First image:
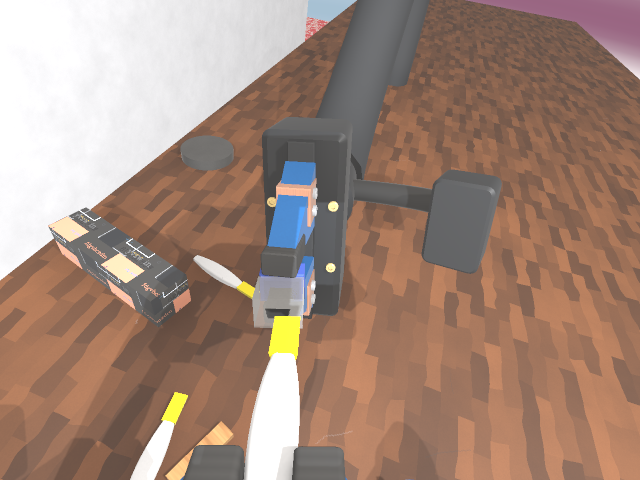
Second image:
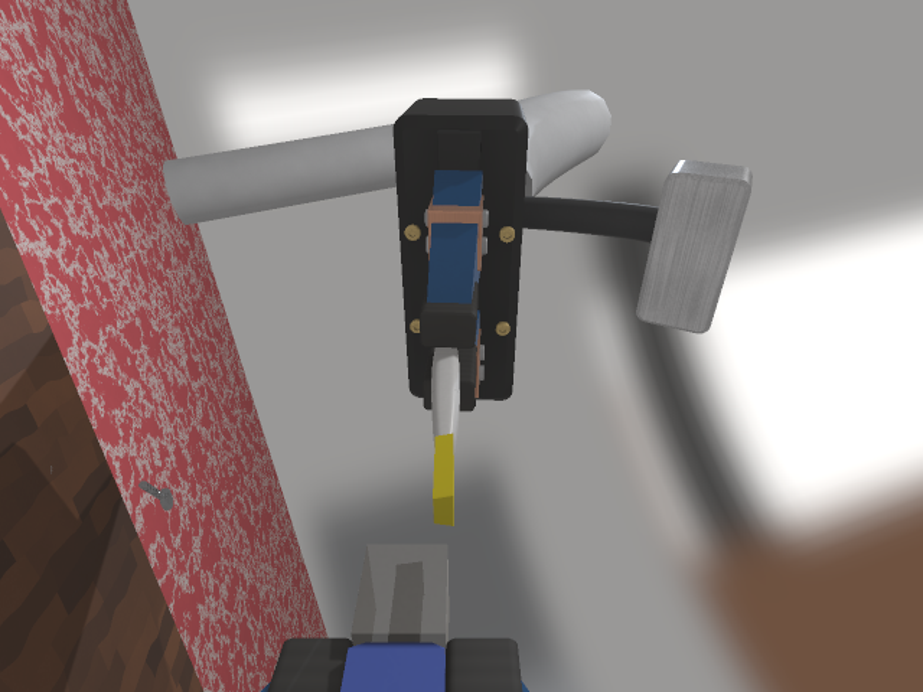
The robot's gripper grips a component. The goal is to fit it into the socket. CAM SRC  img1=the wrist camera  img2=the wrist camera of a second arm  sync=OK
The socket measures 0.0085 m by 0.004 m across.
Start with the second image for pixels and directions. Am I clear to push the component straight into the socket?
Not yet. Move the component 5 mm left and 5 mm to the far side. Then push it straight in.
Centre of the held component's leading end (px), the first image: [287, 320]
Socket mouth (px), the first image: [277, 313]
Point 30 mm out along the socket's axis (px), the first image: [266, 381]
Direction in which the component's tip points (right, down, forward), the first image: [0.00, -0.45, 0.89]
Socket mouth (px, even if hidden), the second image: [410, 578]
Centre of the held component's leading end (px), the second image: [443, 511]
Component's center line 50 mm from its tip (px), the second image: [446, 359]
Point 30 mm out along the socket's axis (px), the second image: [421, 452]
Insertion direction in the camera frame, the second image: [0.00, 0.52, -0.86]
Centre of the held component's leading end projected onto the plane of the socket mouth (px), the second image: [441, 561]
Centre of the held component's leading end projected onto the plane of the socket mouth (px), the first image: [290, 301]
